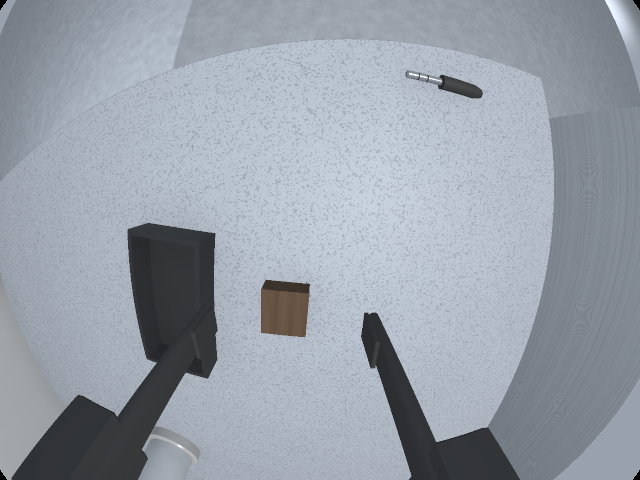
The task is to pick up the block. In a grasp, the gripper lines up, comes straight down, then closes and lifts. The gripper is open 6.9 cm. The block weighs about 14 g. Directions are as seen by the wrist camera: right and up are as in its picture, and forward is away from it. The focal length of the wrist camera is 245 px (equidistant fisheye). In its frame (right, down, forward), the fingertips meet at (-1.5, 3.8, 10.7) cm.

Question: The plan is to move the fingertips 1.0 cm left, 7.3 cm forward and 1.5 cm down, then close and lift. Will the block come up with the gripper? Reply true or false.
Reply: true
